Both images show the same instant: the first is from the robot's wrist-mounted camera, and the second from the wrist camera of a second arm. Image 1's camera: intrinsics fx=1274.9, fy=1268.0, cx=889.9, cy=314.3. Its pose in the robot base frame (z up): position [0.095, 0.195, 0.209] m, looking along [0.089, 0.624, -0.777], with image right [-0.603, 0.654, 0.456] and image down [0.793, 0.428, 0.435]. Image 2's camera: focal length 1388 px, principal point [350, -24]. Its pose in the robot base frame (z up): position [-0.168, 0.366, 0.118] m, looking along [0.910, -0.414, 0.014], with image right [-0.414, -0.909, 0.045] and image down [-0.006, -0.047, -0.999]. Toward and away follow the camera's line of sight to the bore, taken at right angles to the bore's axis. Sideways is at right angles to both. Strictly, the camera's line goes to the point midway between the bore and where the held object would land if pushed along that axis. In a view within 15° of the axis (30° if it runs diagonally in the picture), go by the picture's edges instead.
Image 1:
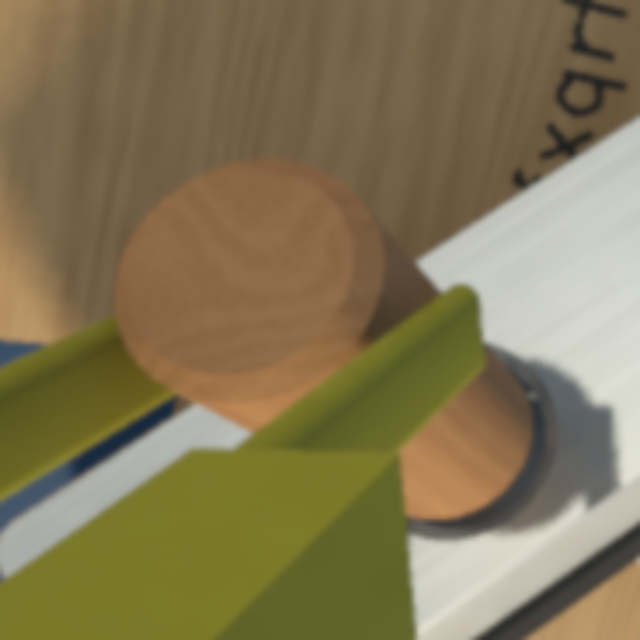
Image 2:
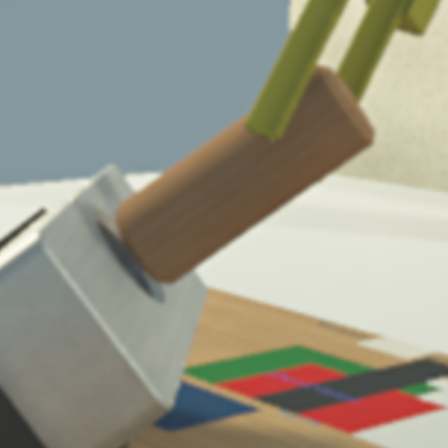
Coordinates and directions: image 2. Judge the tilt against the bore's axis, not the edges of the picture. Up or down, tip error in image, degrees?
Up 2°
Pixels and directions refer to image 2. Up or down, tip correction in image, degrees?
Down 2°
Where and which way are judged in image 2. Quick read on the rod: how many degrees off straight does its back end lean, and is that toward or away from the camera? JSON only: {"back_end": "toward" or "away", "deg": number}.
{"back_end": "toward", "deg": 4}
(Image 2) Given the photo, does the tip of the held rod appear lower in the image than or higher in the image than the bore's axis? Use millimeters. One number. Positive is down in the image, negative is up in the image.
-0.1
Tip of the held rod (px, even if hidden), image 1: [447, 435]
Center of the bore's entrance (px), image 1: [455, 438]
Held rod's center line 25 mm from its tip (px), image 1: [385, 385]
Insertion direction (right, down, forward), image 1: [0.00, 0.26, 0.96]
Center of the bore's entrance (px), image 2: [130, 255]
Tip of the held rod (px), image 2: [139, 248]
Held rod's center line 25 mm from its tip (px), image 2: [223, 189]
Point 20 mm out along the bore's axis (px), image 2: [196, 205]
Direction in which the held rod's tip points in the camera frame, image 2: [-0.82, 0.57, 0.03]
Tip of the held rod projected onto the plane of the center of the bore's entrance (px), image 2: [130, 255]
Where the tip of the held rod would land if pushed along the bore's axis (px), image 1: [454, 439]
